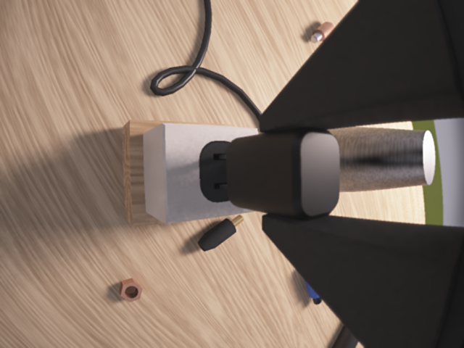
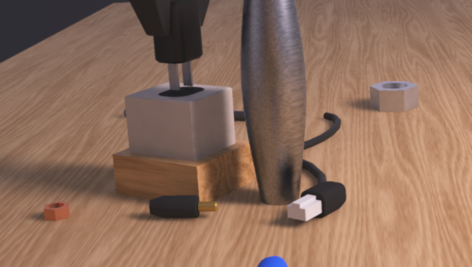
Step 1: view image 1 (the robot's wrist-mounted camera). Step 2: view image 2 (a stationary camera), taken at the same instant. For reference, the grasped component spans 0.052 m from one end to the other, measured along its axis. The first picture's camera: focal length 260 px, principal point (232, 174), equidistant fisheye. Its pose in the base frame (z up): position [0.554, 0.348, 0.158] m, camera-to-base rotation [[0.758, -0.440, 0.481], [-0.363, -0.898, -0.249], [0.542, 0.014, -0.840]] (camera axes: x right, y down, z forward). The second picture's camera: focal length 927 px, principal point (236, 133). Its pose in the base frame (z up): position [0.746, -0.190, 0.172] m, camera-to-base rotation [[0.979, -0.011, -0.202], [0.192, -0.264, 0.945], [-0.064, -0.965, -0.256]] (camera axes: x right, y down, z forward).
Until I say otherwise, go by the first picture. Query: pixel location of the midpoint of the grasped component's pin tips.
(225, 171)
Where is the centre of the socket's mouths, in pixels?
(221, 171)
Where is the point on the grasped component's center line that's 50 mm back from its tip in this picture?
(317, 173)
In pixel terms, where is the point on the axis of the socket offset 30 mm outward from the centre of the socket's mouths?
(265, 171)
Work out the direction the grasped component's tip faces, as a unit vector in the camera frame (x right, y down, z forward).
[-0.54, -0.02, 0.84]
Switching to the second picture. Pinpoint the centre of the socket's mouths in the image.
(181, 91)
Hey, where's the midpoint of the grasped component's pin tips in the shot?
(181, 88)
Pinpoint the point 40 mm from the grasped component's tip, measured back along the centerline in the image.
(176, 19)
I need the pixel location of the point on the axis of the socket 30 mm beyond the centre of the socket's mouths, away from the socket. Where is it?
(177, 40)
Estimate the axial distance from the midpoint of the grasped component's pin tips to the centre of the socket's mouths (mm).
2.2 mm
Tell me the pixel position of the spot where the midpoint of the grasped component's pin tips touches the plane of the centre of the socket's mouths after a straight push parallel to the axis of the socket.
(182, 91)
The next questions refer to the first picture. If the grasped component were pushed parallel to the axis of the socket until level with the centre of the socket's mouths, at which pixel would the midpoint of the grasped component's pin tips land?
(222, 171)
